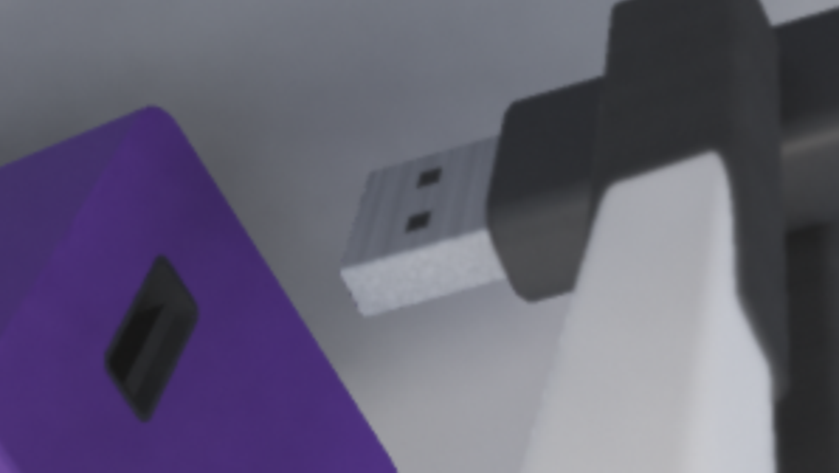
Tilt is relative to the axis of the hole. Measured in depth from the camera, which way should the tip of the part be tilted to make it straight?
Away from the camera
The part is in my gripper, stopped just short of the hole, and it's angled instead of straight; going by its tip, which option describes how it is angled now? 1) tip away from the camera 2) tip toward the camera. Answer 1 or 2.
2
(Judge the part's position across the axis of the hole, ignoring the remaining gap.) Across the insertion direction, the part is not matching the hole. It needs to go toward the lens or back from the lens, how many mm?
Toward the lens, 1.5 mm.
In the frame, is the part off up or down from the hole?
up
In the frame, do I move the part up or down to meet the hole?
down
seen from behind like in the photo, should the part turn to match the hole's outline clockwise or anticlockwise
clockwise
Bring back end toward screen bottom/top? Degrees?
Toward screen top, 5°
